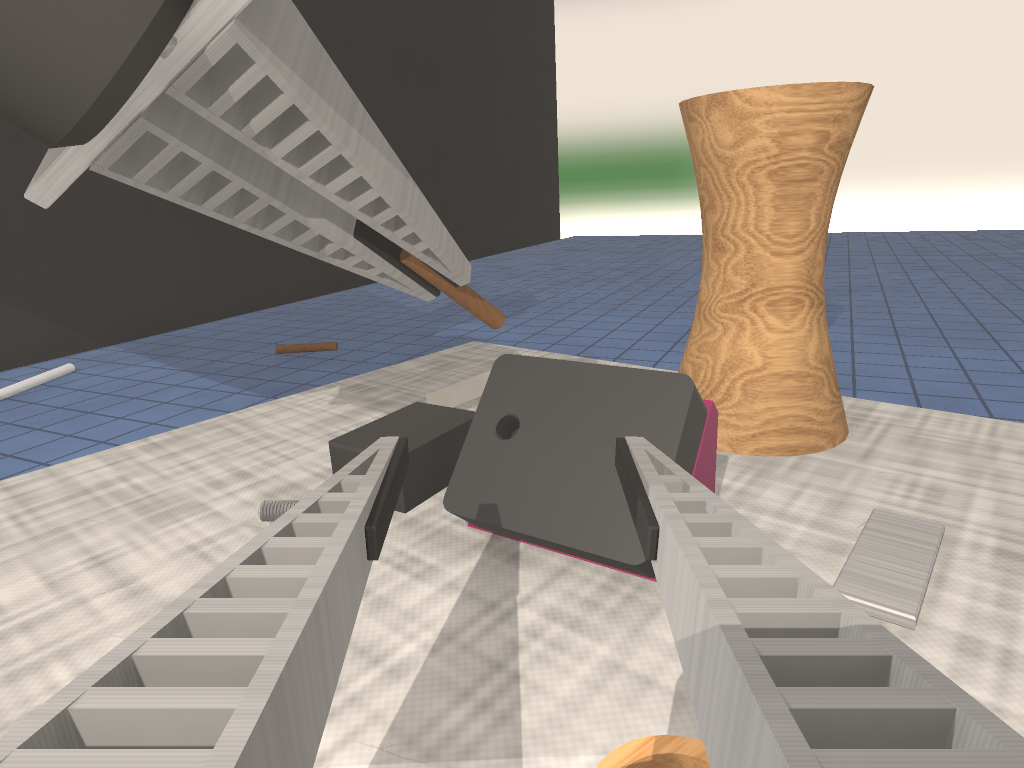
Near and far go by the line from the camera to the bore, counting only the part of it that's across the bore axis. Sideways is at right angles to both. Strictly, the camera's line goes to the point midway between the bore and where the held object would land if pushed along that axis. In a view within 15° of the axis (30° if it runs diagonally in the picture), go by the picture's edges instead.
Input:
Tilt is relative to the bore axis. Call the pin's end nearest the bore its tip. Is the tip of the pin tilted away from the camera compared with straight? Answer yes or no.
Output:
no
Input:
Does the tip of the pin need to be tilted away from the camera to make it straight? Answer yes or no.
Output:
yes
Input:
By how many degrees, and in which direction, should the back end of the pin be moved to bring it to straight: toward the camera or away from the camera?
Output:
8.0°, toward the camera
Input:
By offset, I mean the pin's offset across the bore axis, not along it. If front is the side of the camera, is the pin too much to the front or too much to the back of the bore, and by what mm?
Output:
Too much to the back, 32.5 mm.
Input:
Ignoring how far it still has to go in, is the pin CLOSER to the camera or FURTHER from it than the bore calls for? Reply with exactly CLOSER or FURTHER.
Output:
FURTHER
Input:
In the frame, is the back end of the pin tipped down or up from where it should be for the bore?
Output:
down
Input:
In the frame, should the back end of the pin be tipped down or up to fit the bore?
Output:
up
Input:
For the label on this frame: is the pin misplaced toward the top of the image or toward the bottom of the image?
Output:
Top
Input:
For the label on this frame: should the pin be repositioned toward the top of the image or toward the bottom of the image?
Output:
Bottom
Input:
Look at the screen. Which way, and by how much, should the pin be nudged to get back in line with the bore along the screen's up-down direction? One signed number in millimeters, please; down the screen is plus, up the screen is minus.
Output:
+24.3 mm
